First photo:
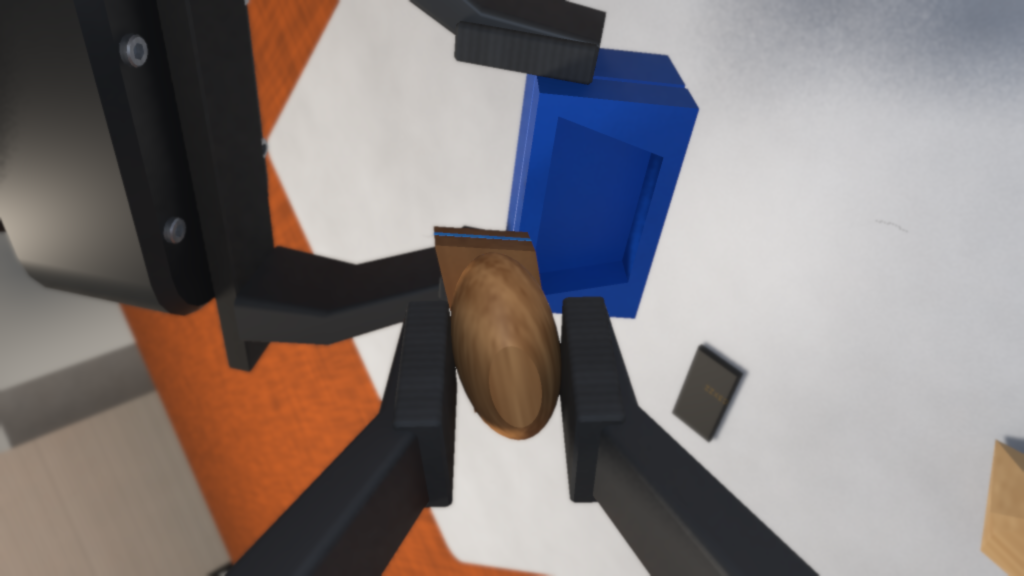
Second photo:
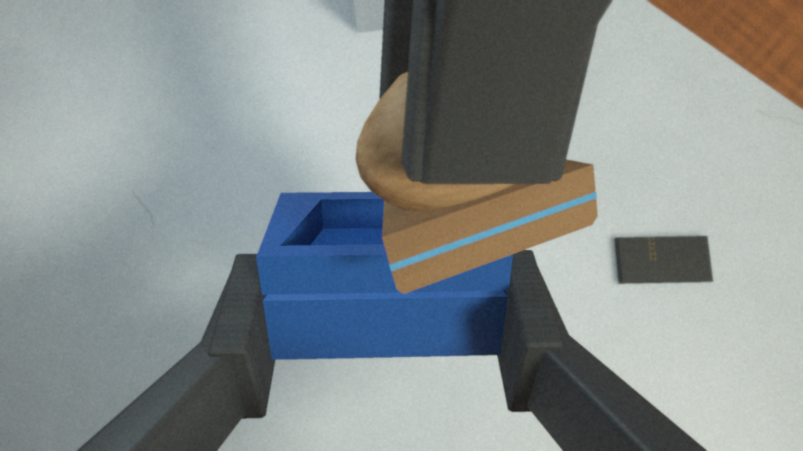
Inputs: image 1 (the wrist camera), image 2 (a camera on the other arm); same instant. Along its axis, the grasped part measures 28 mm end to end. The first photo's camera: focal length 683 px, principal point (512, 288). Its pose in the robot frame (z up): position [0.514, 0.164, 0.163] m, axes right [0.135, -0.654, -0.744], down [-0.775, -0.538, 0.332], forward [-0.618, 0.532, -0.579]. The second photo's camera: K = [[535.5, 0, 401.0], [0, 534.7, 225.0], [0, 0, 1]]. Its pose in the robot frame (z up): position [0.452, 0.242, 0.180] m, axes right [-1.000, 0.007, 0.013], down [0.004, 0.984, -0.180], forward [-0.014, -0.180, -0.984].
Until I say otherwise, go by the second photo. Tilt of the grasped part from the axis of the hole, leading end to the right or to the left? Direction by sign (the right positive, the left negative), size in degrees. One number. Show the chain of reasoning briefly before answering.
Leading end at (480, 240)
10 mm back along its center line: (469, 182)
If it were straight, that would be at (485, 182)
The difference has a component of 15.7 px to the left
At about 6.69 px/mm, that's 15.7 / 6.69 = 2.3 mm
Its back end leans asin(2.3 / 10) = 13° that way, so its leading end points to the right
Answer: 13
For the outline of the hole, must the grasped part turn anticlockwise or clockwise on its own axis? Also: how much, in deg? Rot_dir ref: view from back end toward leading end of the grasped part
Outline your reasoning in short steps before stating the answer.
Across its leading end, its midline runs from (393, 271) to (563, 210)
Matched to the hole, that would run from (390, 259) to (573, 219)
So it's rolled about 15° anticlockwise
Answer: 15° clockwise
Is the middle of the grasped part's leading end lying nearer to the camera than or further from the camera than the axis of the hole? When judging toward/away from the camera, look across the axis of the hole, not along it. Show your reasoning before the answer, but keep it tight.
The second photo: leading end at (480, 240), hole at (385, 219)
The first photo: leading end at (494, 298), hole at (593, 220)
Let g be the gap along the axis, d the offset away from the second photo's camera, and s the offset to the right in the second photo
s ≈ 16.5 mm
In the second photo it looks -3.4 mm out along the axis: 0.88 g + 0.47 d - 0.04 s = -3.4
In the first photo it looks -19.9 mm across the axis (right is positive): 0.89 d - 0.46 s = -19.9
Solving: g = 4.3 mm, d = -13.8 mm
Answer: nearer
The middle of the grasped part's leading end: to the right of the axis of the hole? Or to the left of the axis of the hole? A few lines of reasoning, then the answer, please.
Leading end at (480, 240), hole at (385, 219)
Gap along the axis ≈ 4.4 mm
Pushed straight in, it lands at (478, 263)
Its miss has a component of 94.6 px to the right
Scale that way ≈ 5.73 px/mm
Offset = 94.6 / 5.73 = 16.5 mm
Answer: right
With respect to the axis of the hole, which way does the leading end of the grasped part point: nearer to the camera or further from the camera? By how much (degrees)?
3° nearer
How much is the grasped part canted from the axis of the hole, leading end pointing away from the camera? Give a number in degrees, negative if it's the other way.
-3
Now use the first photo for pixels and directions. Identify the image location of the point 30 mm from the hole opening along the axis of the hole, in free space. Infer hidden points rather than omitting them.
(621, 341)
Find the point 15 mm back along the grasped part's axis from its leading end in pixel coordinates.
(504, 341)
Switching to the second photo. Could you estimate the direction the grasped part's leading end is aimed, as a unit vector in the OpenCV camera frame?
[0.23, 0.88, 0.42]
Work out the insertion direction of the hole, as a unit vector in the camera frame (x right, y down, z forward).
[0.00, 0.87, 0.48]
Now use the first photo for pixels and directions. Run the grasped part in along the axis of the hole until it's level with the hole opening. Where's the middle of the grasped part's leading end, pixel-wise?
(494, 283)
